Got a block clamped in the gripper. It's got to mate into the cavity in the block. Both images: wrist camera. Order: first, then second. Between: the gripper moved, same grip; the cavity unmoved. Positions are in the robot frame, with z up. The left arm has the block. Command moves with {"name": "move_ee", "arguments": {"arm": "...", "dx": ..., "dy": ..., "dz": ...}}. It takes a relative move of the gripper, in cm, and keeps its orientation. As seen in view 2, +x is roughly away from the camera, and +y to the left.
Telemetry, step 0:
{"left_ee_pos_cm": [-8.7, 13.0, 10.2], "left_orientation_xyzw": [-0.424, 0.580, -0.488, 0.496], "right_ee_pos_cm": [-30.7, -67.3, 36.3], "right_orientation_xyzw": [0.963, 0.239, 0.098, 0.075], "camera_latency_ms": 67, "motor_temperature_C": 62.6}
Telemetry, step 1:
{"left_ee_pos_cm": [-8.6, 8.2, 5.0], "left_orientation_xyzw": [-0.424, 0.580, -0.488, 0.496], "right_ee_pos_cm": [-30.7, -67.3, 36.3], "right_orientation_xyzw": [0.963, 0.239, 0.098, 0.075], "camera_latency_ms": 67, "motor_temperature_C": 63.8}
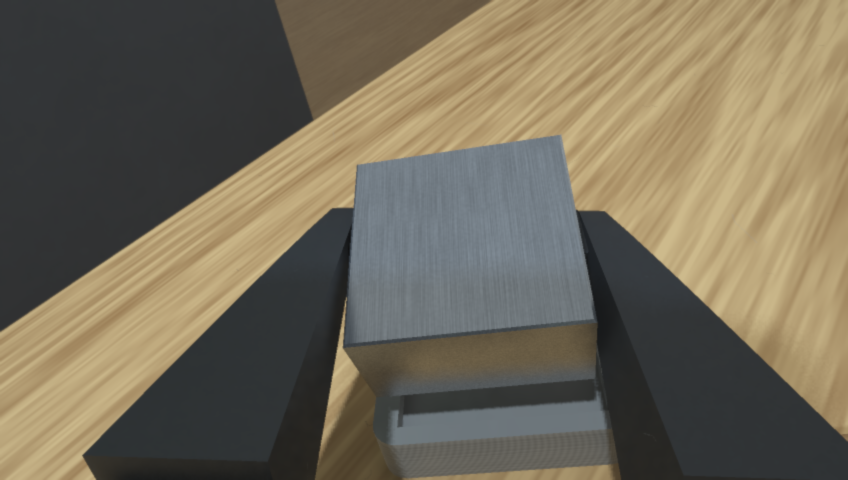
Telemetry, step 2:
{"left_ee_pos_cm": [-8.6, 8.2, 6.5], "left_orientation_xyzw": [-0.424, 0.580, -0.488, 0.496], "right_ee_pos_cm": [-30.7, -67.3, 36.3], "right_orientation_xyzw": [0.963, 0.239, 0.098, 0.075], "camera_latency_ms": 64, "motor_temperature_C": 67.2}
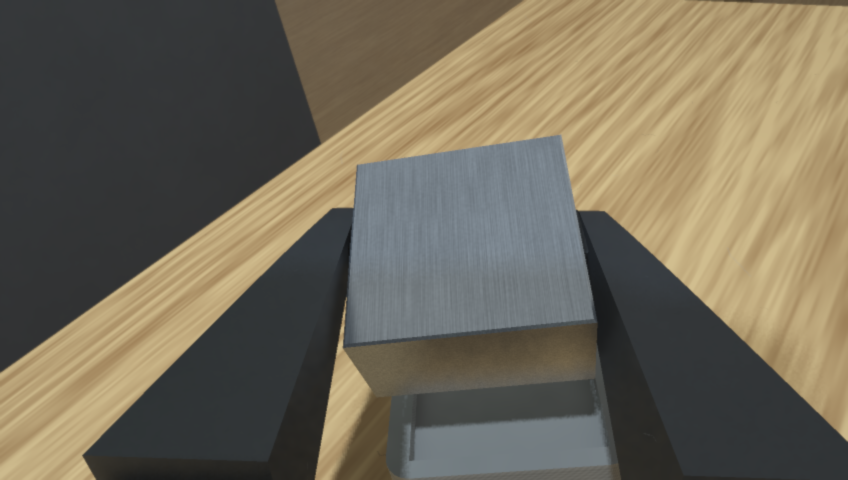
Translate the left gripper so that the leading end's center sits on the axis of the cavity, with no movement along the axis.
{"name": "move_ee", "arguments": {"arm": "left", "dx": 0.1, "dy": -0.3, "dz": 0.0}}
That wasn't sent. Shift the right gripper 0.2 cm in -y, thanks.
{"name": "move_ee", "arguments": {"arm": "right", "dx": 0.0, "dy": -0.2, "dz": 0.0}}
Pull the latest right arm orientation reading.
[0.963, 0.239, 0.098, 0.075]
